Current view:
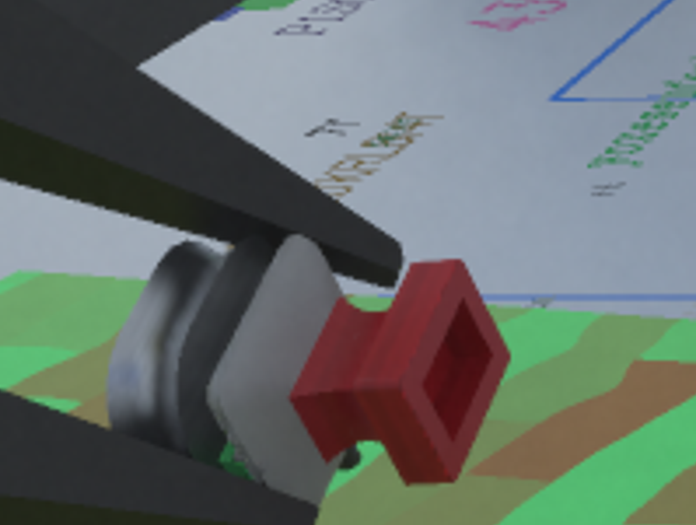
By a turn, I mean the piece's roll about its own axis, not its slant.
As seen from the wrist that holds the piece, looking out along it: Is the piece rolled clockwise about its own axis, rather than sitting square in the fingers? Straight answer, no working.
No
